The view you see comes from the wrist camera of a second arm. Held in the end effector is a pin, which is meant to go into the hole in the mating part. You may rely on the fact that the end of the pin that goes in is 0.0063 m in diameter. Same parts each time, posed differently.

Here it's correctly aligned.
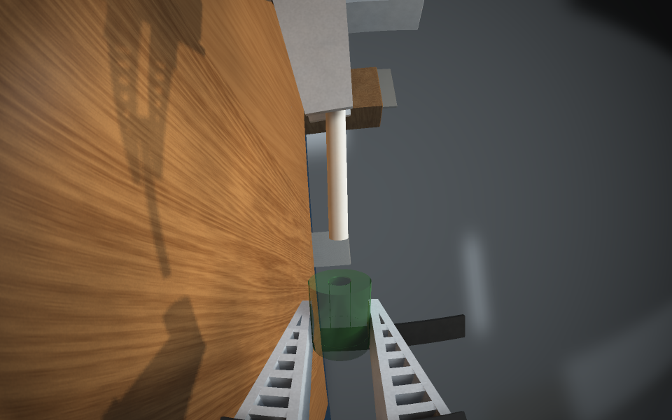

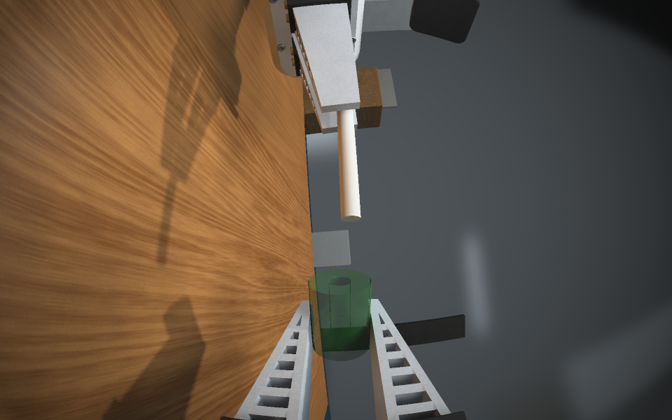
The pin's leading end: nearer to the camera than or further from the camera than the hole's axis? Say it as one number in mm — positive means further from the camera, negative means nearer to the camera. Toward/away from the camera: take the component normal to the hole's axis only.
-2.4
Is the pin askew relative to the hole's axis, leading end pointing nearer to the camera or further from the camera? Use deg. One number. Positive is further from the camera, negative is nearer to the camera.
-29.6
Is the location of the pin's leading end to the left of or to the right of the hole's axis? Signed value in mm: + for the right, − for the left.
4.1
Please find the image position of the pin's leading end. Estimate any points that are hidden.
(350, 218)
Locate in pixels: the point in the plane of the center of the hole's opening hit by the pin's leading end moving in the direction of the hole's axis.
(351, 283)
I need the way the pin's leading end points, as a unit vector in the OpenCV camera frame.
[0.03, 0.94, -0.35]

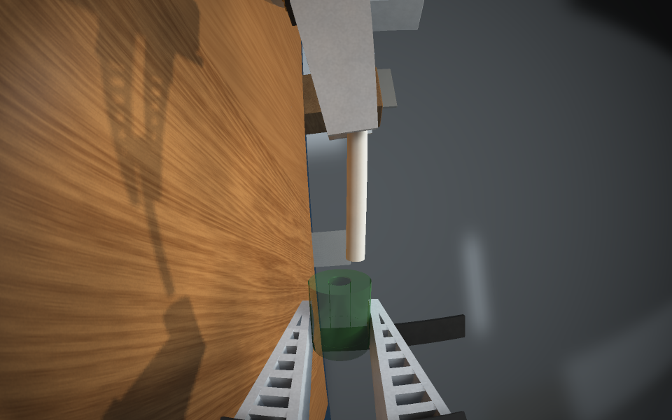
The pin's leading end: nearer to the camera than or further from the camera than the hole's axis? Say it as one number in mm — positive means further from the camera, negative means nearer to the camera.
-1.0
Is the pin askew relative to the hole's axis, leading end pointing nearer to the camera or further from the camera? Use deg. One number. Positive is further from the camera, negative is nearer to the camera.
2.2
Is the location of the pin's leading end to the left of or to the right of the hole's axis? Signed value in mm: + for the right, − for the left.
5.4
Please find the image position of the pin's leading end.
(355, 258)
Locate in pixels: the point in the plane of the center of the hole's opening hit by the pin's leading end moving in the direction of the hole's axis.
(355, 281)
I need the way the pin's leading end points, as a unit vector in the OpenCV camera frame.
[0.00, 0.98, 0.20]

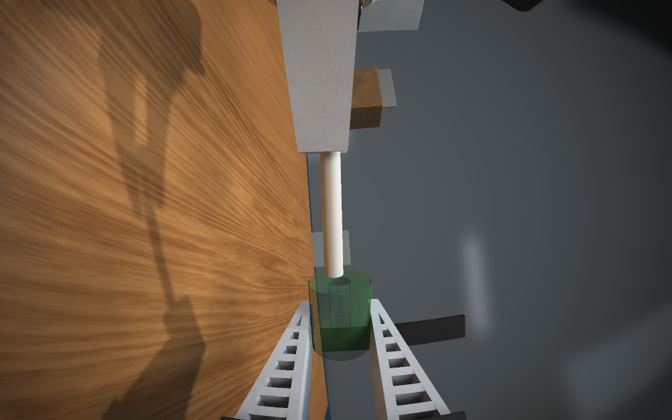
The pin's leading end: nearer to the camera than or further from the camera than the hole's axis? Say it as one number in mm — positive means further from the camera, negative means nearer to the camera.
-1.8
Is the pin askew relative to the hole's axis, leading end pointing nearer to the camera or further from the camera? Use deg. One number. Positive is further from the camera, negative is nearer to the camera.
0.0
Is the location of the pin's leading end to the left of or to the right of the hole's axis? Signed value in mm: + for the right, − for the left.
-1.9
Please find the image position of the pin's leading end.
(333, 274)
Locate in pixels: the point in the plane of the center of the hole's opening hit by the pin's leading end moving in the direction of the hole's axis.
(334, 282)
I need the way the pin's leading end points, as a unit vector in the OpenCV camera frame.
[0.03, 0.99, 0.16]

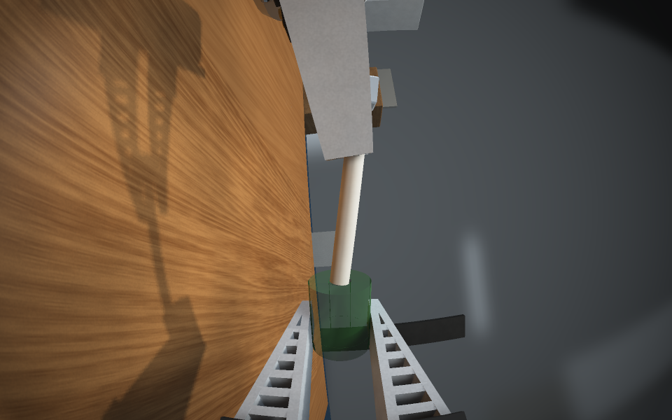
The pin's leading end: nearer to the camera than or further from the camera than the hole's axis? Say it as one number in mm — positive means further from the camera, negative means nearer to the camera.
-5.5
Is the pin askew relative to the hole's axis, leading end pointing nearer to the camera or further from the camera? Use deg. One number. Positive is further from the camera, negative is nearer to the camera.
-4.6
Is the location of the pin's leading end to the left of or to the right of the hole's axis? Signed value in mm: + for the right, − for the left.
-0.1
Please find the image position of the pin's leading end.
(339, 281)
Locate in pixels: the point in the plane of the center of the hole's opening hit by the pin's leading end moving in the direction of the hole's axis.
(339, 287)
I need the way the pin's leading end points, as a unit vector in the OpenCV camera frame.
[-0.11, 0.99, 0.08]

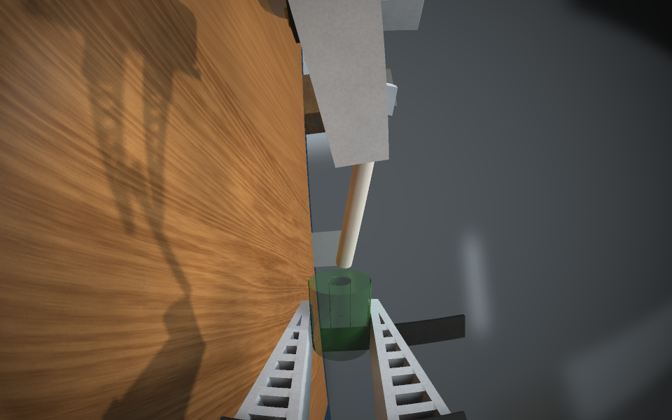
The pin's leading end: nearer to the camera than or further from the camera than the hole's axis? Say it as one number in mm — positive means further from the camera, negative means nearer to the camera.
11.8
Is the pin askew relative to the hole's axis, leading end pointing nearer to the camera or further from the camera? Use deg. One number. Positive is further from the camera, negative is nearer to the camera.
19.8
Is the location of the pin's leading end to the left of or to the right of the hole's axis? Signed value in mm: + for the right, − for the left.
1.6
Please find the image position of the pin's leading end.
(343, 262)
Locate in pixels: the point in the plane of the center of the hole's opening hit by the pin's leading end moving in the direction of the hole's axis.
(343, 268)
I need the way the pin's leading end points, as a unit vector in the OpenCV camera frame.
[-0.14, 0.86, 0.48]

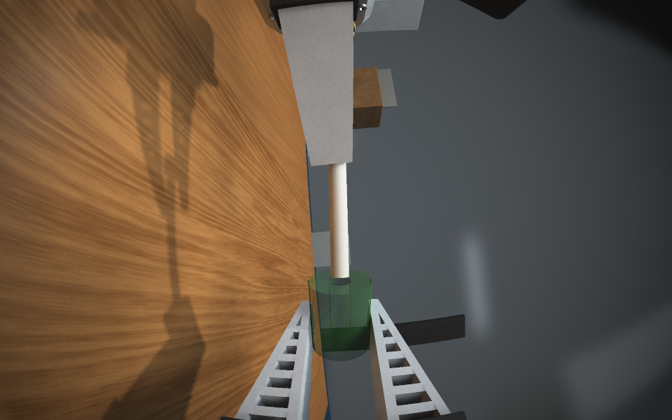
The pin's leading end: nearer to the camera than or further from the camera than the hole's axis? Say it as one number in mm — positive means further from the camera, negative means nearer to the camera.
1.3
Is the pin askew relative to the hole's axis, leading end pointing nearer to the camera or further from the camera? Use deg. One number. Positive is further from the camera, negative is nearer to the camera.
-14.7
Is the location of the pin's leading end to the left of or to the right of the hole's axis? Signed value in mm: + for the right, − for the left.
0.2
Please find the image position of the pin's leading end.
(340, 276)
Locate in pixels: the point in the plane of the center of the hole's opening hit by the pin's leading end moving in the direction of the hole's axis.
(340, 279)
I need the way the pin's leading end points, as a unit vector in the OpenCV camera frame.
[0.02, 1.00, -0.09]

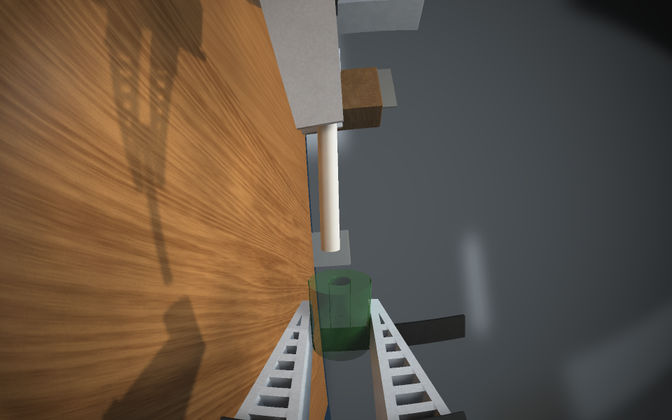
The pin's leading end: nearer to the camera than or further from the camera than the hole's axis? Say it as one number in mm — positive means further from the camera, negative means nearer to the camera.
0.3
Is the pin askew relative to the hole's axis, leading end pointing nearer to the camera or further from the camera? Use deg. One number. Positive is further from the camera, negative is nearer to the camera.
-1.1
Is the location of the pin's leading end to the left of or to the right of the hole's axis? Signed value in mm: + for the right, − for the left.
-2.8
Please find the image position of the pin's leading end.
(330, 249)
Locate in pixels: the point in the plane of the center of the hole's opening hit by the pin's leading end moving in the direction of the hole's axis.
(331, 280)
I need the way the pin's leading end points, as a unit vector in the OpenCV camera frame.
[0.03, 0.99, 0.15]
